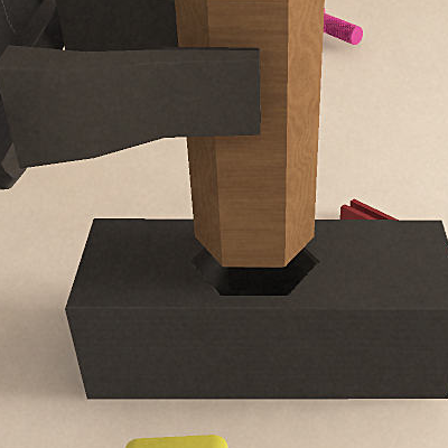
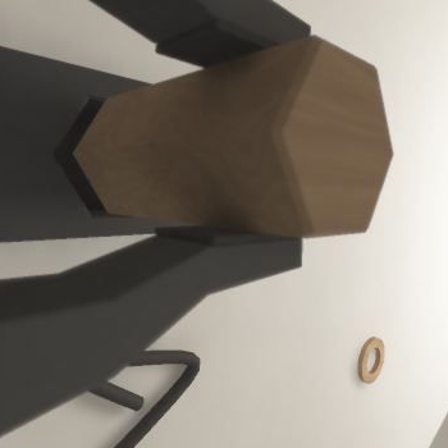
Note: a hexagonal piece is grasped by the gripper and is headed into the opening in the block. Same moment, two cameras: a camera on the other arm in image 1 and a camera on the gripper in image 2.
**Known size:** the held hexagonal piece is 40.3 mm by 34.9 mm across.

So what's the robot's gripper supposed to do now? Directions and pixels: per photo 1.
It's lined up and straight, so slide it straight in.
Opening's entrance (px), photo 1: (254, 261)
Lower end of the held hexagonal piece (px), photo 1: (254, 239)
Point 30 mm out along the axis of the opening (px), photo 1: (253, 182)
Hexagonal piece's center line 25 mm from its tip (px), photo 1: (253, 171)
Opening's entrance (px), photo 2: (123, 160)
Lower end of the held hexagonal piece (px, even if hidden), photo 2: (136, 159)
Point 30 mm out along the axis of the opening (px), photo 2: (172, 156)
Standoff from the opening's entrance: 8.8 mm
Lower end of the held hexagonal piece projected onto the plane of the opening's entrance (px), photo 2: (123, 160)
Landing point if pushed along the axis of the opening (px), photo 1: (255, 261)
